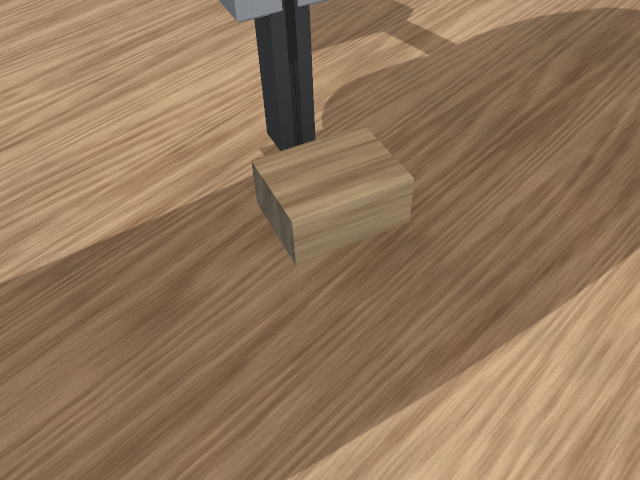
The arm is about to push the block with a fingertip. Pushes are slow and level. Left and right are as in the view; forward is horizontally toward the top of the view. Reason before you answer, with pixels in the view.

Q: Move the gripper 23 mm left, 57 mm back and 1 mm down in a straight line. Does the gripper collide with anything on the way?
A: Path of the gripper's tip: (291, 140) to (216, 251)
Height above the table: 9 mm to 8 mm
After 16 mm, a finger hits the block at (296, 146).
Answer: Yes
